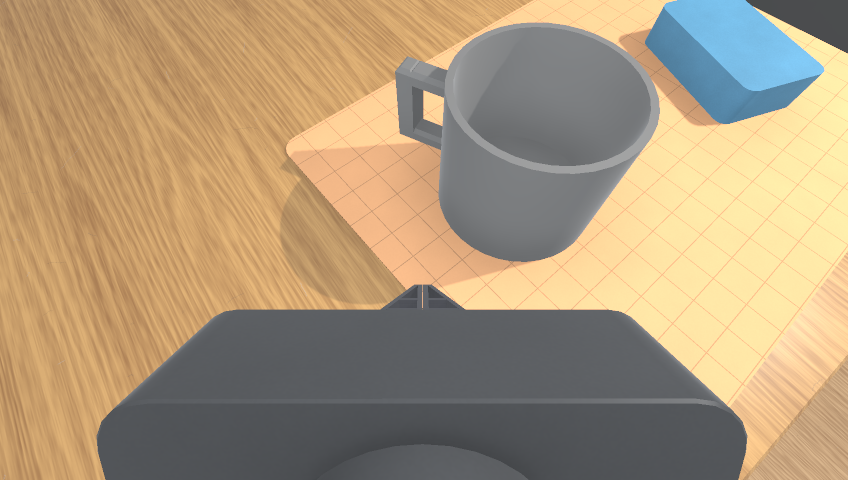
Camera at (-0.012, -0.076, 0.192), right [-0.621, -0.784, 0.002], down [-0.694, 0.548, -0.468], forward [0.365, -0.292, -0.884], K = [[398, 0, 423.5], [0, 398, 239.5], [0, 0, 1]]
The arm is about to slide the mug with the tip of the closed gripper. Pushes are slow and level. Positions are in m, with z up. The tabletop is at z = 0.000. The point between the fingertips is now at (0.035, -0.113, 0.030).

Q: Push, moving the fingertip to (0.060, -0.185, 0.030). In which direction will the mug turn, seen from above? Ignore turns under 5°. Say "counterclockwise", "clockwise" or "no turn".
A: no turn

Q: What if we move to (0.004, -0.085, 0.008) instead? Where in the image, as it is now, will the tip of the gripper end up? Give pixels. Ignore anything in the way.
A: (416, 401)
